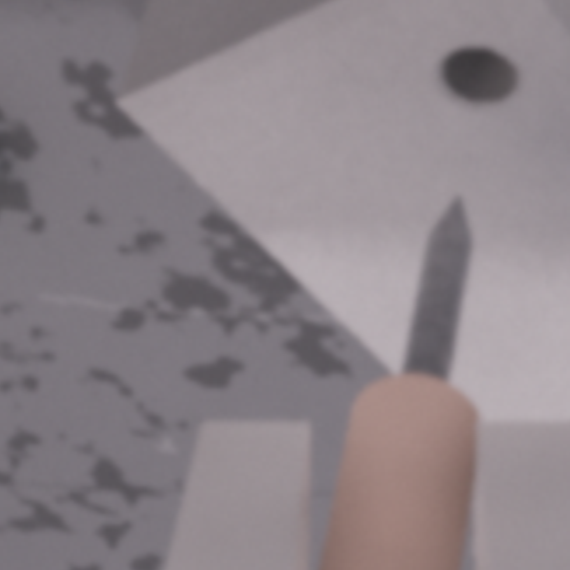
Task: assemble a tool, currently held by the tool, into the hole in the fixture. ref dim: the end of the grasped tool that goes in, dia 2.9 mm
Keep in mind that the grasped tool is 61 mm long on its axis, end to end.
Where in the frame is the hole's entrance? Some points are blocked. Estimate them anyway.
[478, 79]
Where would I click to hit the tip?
[458, 198]
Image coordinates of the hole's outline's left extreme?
[441, 71]
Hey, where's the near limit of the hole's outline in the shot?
[484, 52]
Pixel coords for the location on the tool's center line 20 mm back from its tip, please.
[416, 422]
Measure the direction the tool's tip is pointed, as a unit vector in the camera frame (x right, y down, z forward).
[0.13, -0.72, 0.69]
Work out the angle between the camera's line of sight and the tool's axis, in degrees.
39.0
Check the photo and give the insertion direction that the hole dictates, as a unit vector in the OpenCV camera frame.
[0.17, -0.80, 0.57]
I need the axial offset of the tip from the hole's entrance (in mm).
7.6
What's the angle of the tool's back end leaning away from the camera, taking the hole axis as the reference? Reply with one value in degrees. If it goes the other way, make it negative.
-8.4
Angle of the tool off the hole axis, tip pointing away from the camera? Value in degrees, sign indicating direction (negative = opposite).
+8.4
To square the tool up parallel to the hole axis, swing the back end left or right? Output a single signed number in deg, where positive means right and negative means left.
-1.1
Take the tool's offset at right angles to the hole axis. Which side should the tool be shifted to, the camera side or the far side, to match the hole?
The camera side, 2.5 mm.
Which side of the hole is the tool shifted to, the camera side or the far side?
The far side, 2.5 mm.
